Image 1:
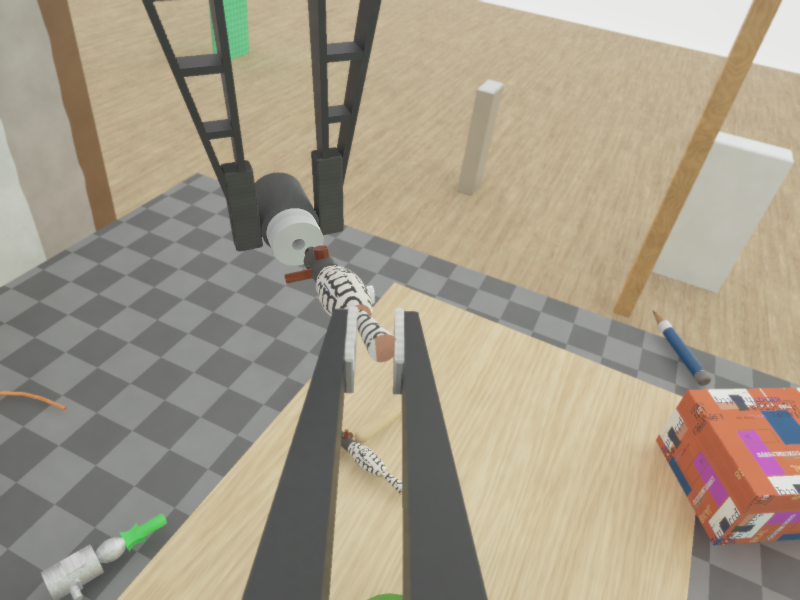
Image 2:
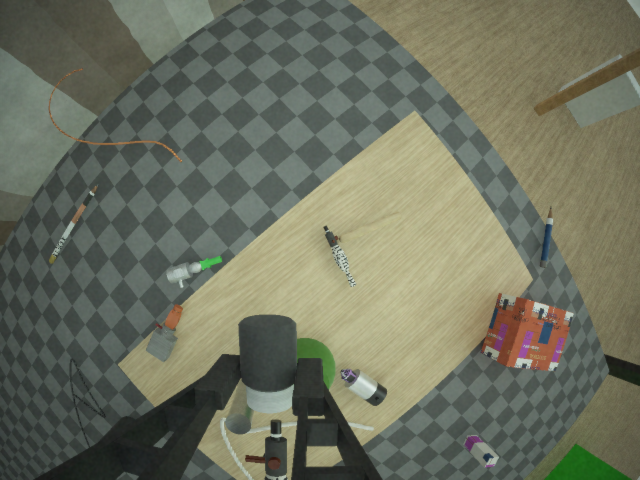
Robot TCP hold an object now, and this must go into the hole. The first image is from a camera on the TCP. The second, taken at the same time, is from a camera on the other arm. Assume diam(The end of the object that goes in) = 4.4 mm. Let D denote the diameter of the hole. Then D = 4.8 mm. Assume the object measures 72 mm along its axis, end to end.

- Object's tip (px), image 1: [310, 252]
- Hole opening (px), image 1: [298, 244]
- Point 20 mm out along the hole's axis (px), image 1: [315, 279]
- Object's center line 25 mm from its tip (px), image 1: [330, 278]
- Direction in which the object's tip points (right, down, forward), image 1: [-0.37, -0.38, 0.85]
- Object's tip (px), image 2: [276, 420]
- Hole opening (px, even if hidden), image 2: [270, 401]
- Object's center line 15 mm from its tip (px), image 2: [275, 454]
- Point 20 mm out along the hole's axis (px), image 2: [272, 440]
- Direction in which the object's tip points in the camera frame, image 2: [0.02, -0.95, 0.31]
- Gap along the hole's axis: 8 mm
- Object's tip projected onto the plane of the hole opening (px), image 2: [275, 404]
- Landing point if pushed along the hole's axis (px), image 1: [304, 239]

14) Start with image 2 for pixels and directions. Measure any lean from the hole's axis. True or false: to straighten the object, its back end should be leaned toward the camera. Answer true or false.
false

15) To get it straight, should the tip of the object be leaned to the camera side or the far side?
Lean it 17° to the camera side.

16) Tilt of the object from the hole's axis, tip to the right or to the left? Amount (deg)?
3° right

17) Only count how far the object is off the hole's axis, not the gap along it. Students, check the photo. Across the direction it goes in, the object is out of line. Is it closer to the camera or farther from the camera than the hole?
Closer

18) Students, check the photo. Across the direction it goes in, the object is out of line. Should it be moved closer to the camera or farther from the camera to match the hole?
Farther

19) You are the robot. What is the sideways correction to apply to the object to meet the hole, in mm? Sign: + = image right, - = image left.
-2 mm

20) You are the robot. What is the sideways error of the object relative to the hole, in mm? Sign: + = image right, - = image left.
+2 mm
